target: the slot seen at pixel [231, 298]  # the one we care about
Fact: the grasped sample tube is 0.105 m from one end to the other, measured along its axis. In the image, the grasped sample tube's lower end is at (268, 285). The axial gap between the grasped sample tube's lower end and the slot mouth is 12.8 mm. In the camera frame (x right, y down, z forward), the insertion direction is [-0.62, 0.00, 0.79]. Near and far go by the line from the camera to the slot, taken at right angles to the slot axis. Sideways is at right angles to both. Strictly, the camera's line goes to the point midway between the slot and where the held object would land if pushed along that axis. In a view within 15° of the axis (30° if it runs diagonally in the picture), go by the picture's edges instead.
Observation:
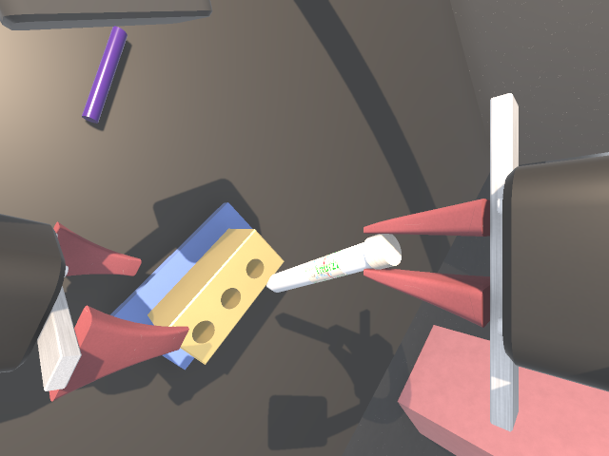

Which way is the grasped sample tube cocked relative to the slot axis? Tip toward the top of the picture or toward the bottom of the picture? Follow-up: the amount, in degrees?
down, 17°
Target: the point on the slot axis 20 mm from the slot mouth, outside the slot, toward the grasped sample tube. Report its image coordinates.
(243, 304)
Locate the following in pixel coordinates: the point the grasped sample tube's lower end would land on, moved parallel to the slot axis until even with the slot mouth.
(259, 282)
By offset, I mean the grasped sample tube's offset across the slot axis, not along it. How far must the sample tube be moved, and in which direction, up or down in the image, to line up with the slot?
17.6 mm down
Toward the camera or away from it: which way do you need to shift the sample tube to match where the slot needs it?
Toward
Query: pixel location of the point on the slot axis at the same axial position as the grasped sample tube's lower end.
(238, 302)
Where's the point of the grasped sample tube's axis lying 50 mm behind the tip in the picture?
(311, 272)
